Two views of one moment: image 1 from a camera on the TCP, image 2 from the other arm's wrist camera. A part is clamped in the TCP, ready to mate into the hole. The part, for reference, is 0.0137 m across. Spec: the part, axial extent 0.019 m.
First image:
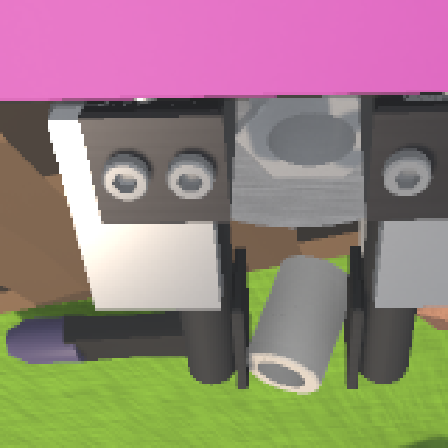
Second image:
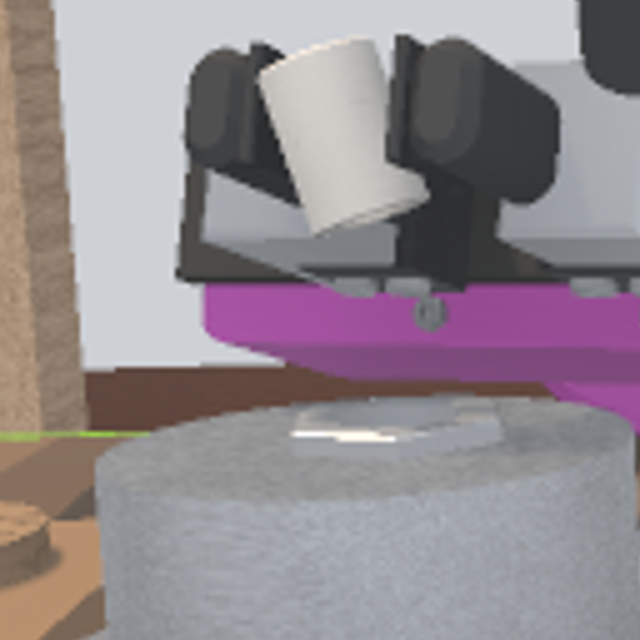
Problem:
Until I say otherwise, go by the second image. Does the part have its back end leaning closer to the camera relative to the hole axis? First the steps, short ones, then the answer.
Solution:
If it were straight, the part would be seen about 85° from end-on
It's seen about 96° from end-on
Its back end leans 96 - 85 = 11° farther from the camera, so its leading end points closer to the camera
So: No
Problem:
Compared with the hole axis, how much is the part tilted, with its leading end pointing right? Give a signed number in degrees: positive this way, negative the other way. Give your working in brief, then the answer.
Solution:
Leading end at (371, 217)
10 mm back along its center line: (341, 133)
If it were straight, that would be at (366, 128)
The difference has a component of 24.6 px left
At about 9.04 px/mm, that's 24.6 / 9.04 = 2.7 mm
Its back end leans asin(2.7 / 10) = 16° that way, so its leading end points right
So: 16
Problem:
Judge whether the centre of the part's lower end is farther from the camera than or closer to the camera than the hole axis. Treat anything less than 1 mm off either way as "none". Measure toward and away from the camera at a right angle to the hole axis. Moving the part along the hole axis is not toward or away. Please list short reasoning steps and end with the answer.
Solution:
The second image: leading end at (371, 217), hole at (397, 415)
The first image: leading end at (317, 278), hole at (311, 140)
Let g be the gap along the axis, d the offset away from the second image's camera, and s the offset to the right in the second image
s ≈ -1.5 mm
In the second image it looks 22.4 mm out along the axis: 0.98 g + 0.18 d = 22.4
In the first image it looks 22.4 mm out along the axis: 0.82 g - 0.5 d - 0.27 s = 22.4
Solving: g = 23.8 mm, d = -5.0 mm
So: Closer
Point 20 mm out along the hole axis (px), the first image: (311, 244)
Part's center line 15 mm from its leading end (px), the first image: (289, 353)
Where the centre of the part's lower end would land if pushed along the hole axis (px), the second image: (384, 423)
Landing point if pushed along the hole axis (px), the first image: (317, 158)
